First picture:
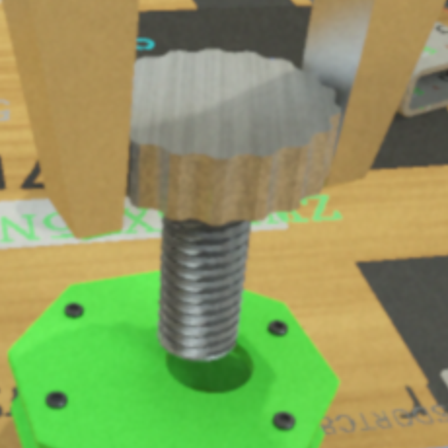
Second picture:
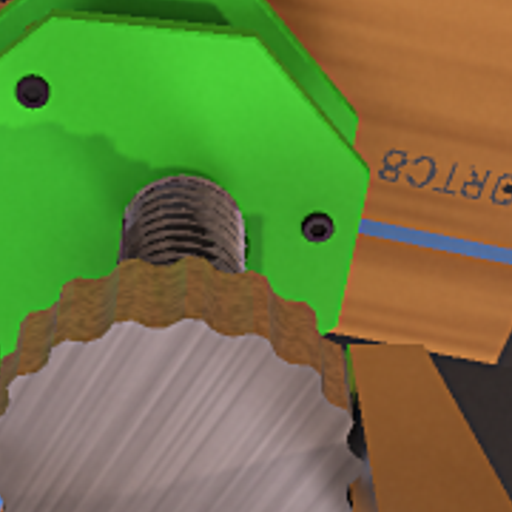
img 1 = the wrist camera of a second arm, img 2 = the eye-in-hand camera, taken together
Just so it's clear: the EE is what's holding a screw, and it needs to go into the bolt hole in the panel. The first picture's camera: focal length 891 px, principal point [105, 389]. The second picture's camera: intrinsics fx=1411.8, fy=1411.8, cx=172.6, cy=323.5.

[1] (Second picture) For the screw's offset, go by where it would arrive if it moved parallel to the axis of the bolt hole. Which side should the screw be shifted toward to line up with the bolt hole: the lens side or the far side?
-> the far side
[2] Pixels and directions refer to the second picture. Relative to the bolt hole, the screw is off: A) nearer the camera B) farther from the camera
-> A
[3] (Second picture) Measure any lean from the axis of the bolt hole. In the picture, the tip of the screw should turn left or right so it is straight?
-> left
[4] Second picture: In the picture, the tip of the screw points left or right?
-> right
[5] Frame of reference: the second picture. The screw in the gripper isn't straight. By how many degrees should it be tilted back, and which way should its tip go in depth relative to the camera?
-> 2°, tip toward the camera
